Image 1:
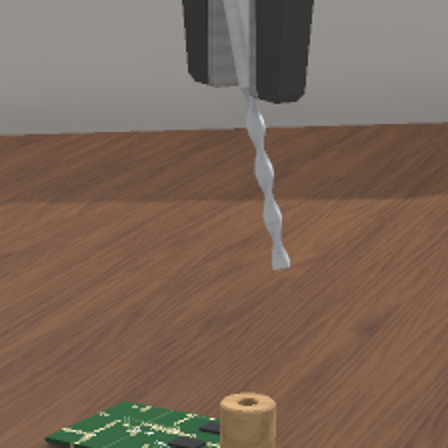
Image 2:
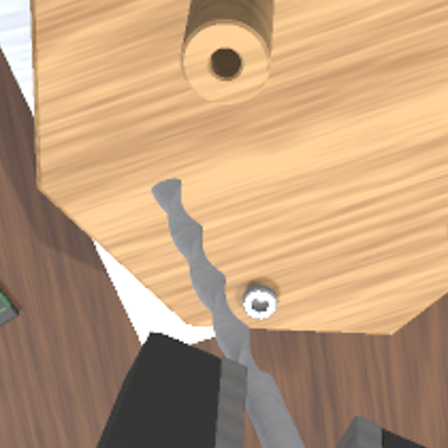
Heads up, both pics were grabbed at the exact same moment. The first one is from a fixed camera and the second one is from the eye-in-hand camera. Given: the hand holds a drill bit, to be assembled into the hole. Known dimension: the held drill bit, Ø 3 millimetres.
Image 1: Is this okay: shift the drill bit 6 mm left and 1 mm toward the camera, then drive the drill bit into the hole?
Not yet. Swing the drill bit's rear end 11 degrees right and 18 degrees toward the camera, pivoting on its leading end. Then make that move, and guide it straight in.
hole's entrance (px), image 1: (247, 401)
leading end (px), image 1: (282, 268)
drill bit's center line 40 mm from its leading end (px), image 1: (236, 20)
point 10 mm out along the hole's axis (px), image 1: (247, 345)
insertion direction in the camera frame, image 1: [-0.02, 0.90, 0.43]
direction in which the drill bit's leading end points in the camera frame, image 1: [0.18, 0.97, 0.14]
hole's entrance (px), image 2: (225, 63)
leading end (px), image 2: (166, 185)
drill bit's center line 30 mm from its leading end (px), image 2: (258, 390)
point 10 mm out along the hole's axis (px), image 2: (220, 100)
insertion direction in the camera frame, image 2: [0.01, -0.50, 0.86]
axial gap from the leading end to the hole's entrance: 23 mm
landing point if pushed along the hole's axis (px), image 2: (182, 92)
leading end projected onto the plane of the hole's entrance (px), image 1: (280, 401)
